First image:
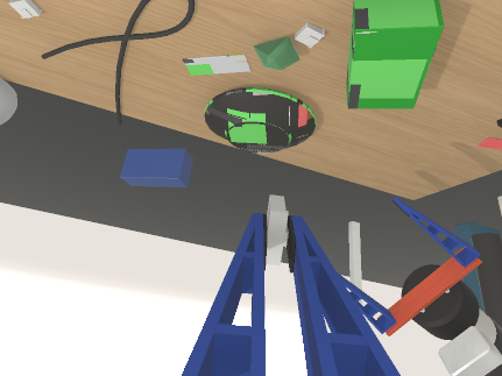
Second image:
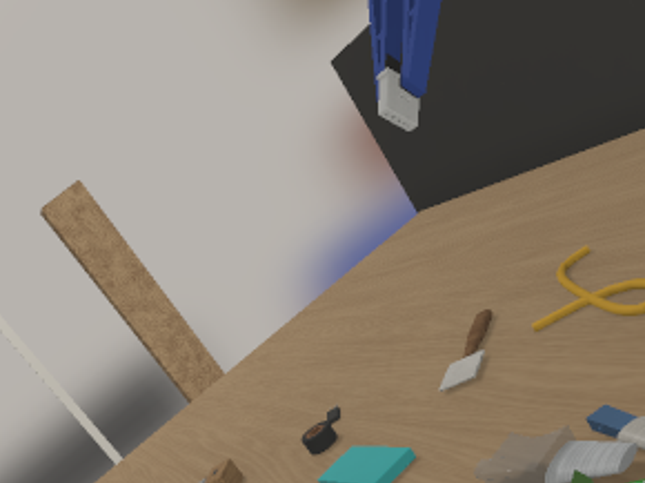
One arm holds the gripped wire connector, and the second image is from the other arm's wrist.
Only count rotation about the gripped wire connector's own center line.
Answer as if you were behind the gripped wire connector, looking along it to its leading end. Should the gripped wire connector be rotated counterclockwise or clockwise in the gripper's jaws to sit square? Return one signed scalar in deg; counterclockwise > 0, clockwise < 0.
4

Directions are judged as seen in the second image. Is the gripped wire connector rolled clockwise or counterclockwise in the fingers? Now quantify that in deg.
4° counterclockwise

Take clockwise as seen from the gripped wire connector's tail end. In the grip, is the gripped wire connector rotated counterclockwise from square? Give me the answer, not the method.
no
